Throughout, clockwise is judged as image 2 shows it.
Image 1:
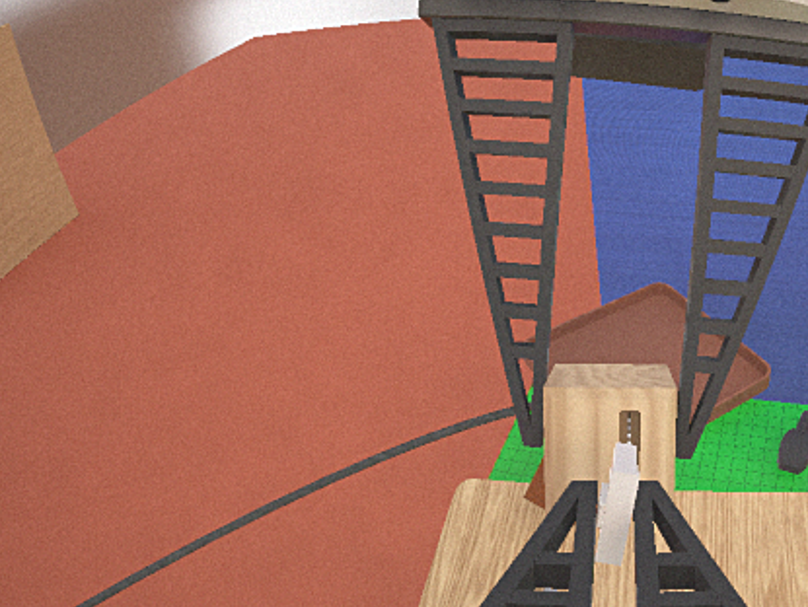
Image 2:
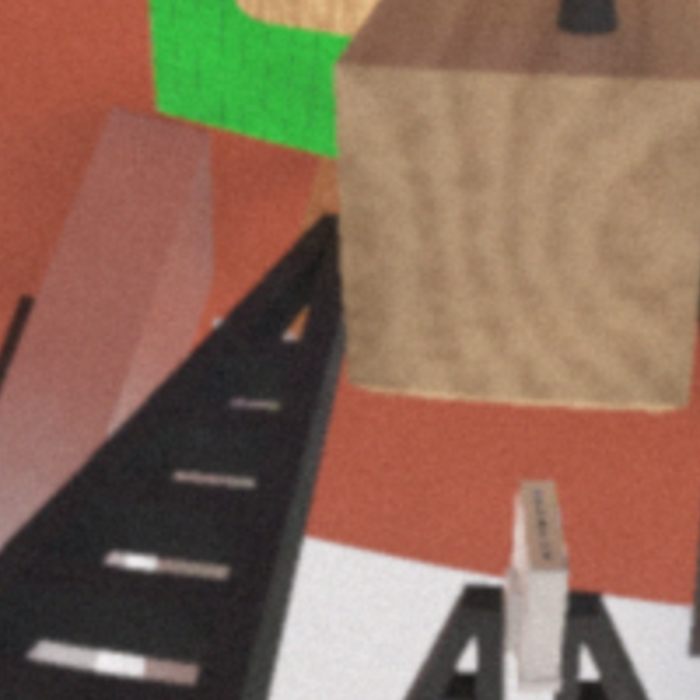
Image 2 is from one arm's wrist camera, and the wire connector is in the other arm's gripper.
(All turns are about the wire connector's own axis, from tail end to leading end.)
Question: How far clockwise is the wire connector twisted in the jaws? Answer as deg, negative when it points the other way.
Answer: -10
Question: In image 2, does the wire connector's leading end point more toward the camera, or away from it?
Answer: Toward
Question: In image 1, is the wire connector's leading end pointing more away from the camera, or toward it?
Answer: Away
